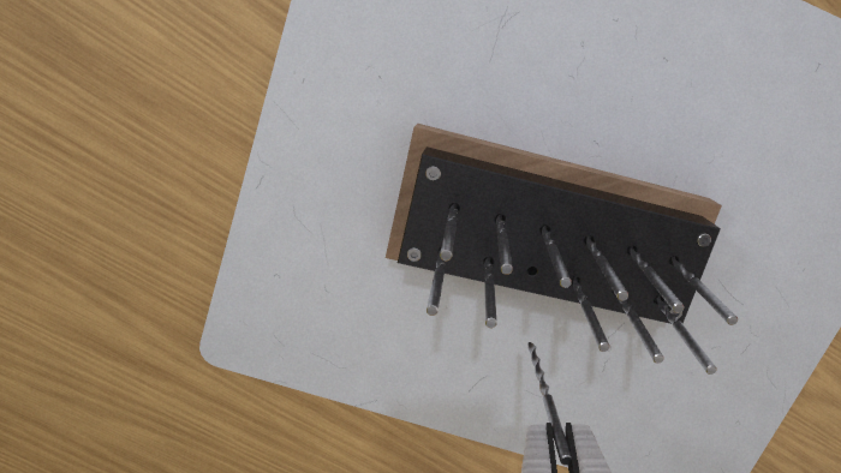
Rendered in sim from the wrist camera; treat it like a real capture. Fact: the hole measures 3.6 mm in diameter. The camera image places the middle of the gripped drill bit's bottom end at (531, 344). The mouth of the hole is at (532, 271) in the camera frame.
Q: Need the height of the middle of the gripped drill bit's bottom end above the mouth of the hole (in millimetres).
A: 2.8 mm

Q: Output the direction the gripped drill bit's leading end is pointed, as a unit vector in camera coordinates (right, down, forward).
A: [-0.10, -0.23, 0.97]

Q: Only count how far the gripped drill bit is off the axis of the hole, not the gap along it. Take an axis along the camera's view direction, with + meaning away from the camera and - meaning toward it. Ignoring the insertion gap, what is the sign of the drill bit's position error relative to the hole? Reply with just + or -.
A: +

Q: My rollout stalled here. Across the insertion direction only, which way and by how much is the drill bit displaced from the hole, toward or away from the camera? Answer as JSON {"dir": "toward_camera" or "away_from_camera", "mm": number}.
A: {"dir": "away_from_camera", "mm": 28.9}

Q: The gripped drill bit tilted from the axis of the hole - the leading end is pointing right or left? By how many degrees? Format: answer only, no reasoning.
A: left, 3°

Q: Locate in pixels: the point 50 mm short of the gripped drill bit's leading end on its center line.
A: (558, 435)

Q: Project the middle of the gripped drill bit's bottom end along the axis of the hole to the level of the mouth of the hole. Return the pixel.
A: (530, 340)

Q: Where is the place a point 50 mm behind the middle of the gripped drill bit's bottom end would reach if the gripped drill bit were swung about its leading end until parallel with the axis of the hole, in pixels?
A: (549, 441)

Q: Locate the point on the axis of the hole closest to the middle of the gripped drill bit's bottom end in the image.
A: (533, 274)

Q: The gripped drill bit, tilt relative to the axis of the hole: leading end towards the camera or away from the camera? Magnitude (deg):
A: away, 1°

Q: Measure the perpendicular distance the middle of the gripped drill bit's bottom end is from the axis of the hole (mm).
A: 29.5 mm
